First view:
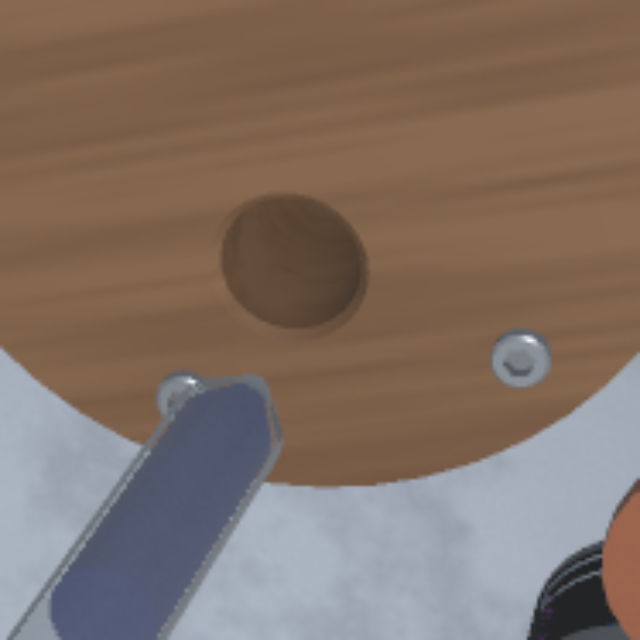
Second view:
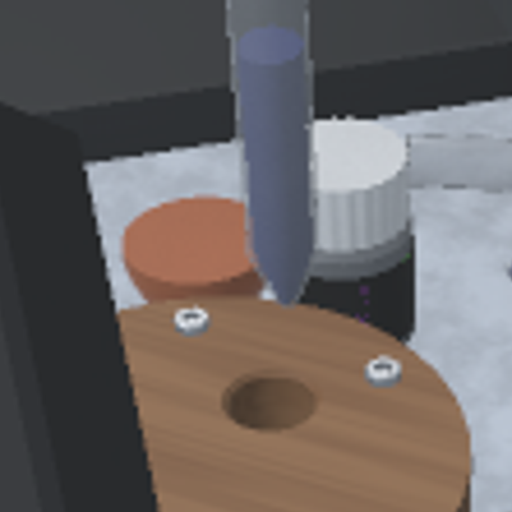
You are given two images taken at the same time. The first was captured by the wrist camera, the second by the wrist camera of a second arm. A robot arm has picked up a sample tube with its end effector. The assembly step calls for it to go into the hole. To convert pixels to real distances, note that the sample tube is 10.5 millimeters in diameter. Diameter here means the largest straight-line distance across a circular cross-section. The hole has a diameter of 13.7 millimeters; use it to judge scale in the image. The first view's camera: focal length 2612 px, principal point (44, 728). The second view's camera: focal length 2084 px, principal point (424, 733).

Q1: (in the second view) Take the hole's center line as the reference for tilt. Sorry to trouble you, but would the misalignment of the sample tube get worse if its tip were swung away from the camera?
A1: Yes

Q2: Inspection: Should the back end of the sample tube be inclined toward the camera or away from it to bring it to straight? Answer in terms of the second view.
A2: The back end should be inclined 5° away from the camera.

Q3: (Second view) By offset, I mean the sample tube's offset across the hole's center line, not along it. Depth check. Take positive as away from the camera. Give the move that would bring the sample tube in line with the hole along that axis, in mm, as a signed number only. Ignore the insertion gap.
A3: -3.6

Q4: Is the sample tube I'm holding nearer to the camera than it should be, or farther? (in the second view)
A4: It's farther than it should be.
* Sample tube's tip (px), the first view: (254, 388)
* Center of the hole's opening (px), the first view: (288, 268)
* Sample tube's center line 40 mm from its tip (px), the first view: (117, 595)
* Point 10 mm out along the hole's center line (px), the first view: (265, 315)
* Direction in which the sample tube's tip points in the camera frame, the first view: [0.34, -0.52, 0.79]
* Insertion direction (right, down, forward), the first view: [0.28, -0.57, 0.77]
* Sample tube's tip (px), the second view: (287, 303)
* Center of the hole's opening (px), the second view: (271, 399)
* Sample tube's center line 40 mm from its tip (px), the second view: (271, 69)
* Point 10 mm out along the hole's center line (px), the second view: (267, 345)
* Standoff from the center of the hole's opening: 14.7 mm
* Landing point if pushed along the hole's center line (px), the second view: (292, 383)
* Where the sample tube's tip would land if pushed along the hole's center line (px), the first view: (287, 315)
